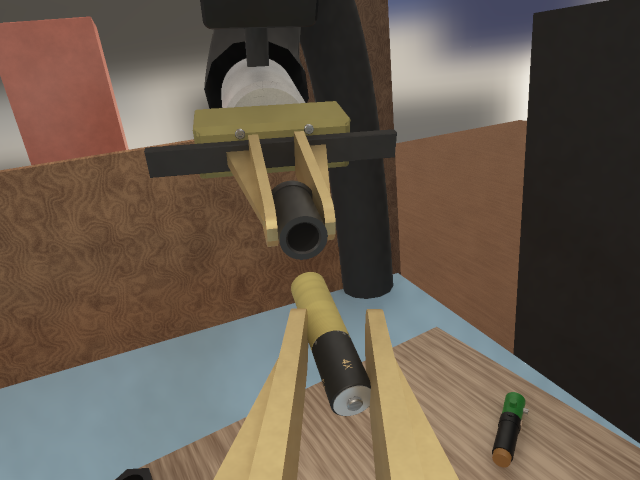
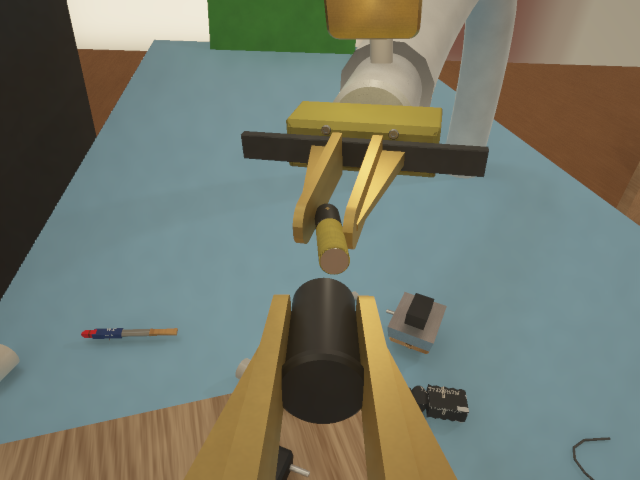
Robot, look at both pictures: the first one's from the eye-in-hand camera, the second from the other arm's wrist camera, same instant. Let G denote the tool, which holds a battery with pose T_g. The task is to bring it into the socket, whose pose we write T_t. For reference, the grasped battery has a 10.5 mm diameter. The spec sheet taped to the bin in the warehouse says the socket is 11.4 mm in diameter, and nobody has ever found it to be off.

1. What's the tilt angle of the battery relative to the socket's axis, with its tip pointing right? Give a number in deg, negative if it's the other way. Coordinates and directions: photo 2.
3
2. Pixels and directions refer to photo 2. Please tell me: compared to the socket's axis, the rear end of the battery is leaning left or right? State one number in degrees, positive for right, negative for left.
-3
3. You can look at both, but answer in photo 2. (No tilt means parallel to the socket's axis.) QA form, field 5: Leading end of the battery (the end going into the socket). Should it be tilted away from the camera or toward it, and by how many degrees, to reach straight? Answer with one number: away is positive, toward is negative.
3°
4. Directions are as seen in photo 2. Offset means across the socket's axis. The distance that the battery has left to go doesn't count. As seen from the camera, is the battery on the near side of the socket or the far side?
far
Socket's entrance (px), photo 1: [303, 238]
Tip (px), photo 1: [307, 285]
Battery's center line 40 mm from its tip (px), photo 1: [348, 387]
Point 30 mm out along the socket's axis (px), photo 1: [320, 284]
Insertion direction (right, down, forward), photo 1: [-0.20, -0.46, 0.87]
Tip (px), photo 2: [334, 261]
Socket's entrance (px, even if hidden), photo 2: [323, 304]
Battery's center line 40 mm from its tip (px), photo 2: [327, 218]
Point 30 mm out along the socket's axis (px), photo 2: [324, 252]
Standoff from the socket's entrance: 0.0272 m
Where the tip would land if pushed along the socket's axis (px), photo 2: [335, 309]
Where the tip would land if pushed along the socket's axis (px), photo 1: [294, 244]
